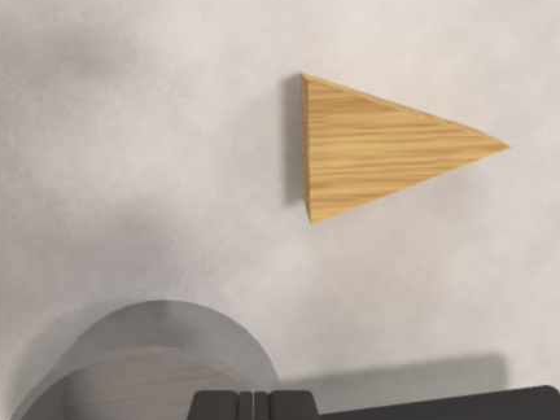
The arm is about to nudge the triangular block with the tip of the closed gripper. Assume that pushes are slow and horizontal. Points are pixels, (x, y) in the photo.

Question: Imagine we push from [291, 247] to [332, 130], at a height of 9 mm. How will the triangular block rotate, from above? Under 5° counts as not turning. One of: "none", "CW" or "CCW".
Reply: CW
